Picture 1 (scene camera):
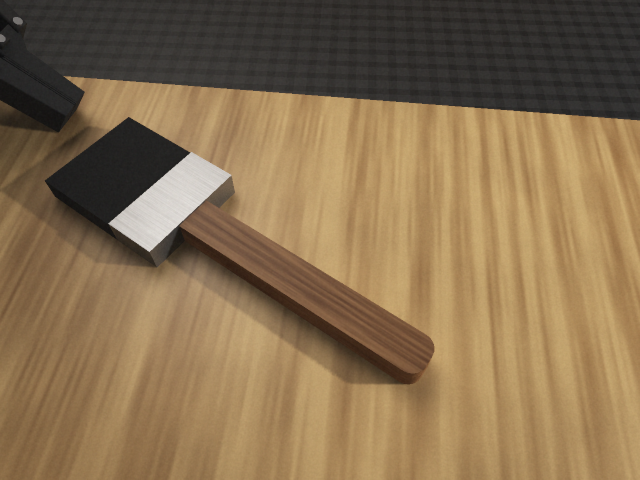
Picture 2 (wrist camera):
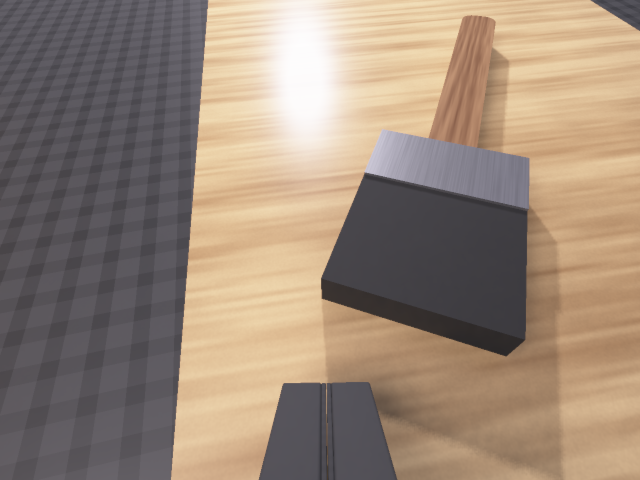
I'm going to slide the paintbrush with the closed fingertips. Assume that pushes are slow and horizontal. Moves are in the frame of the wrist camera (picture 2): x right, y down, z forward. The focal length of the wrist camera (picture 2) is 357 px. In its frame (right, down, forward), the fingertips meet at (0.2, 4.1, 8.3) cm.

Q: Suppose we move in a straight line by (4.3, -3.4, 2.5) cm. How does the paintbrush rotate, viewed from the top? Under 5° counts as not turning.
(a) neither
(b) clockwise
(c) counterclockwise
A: c

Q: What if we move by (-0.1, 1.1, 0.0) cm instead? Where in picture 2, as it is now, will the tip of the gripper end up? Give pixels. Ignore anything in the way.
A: (323, 465)
